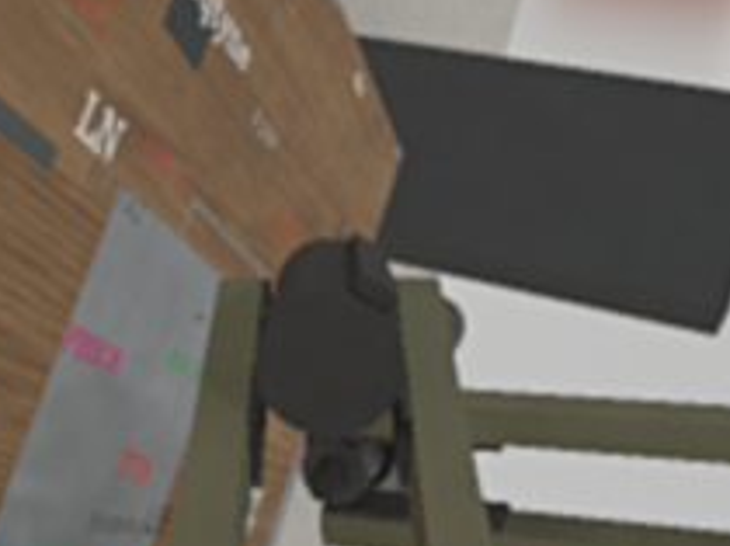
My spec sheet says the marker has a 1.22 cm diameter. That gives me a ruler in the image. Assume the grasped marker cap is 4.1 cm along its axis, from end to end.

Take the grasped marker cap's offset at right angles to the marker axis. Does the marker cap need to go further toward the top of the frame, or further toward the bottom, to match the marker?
Further toward the bottom
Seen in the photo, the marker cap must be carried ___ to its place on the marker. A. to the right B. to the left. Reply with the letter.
B
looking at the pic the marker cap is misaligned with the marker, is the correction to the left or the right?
to the left
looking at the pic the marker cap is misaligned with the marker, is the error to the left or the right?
to the right
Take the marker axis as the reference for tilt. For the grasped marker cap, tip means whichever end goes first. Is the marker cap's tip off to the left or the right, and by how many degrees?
The left, 15°
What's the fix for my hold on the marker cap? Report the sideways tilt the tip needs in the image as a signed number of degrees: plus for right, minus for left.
15°
